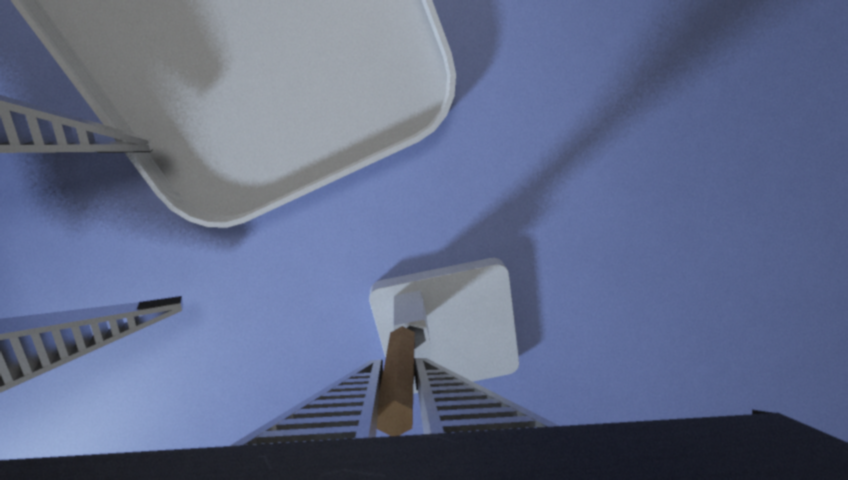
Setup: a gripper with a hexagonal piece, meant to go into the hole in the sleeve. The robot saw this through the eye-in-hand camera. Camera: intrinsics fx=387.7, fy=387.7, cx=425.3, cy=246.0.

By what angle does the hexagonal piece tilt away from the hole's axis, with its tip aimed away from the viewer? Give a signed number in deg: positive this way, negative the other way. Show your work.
Tip at (402, 339)
50 mm back along its center line: (396, 399)
If it were straight, that would be at (405, 423)
The difference has a component of 22.1 px toward the viewer
At about 2.18 px/mm, that's 22.1 / 2.18 = 10.1 mm
Its tail end leans asin(10.1 / 50) = 12° that way, so its tip points away from the viewer
=> 12

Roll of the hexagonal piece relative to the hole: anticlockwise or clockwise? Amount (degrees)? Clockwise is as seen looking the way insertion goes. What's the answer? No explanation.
Clockwise, 11°

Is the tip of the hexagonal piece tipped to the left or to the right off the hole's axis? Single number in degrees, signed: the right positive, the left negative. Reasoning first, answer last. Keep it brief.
Tip at (402, 339)
50 mm back along its center line: (396, 399)
If it were straight, that would be at (405, 423)
The difference has a component of 7.2 px to the left
At about 2.86 px/mm, that's 7.2 / 2.86 = 2.5 mm
Its tail end leans asin(2.5 / 50) = 3° that way, so its tip points to the right
=> 3

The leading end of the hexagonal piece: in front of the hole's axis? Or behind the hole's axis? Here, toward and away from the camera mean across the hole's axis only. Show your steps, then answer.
Tip at (402, 339), hole at (412, 337)
Gap along the axis ≈ 4.6 mm
Pushed straight in, it lands at (402, 333)
Its miss has a component of 4.6 px toward the viewer
Scale that way ≈ 1.72 px/mm
Offset = 4.6 / 1.72 = 2.7 mm
=> In front
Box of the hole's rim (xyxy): [398, 325, 425, 348]
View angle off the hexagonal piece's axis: 24°
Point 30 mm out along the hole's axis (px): (415, 380)
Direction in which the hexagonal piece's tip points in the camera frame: [-0.02, -0.19, 0.98]
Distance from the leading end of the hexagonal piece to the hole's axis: 5.5 mm
